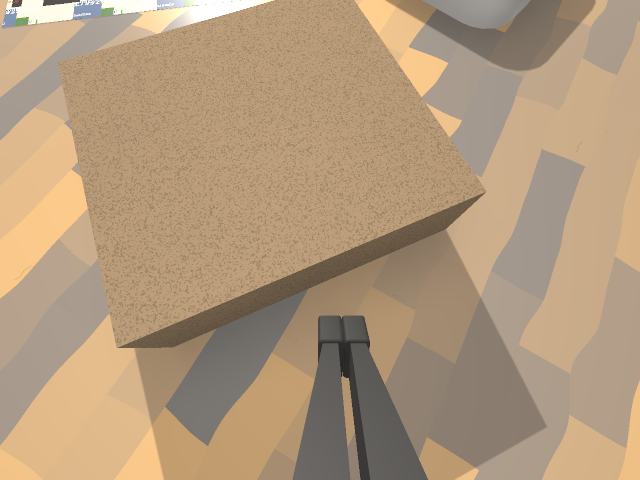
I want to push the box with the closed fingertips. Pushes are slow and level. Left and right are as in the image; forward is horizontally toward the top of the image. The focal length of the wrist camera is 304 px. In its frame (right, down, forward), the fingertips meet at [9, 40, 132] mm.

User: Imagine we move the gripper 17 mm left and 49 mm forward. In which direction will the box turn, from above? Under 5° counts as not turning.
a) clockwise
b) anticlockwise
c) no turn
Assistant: c
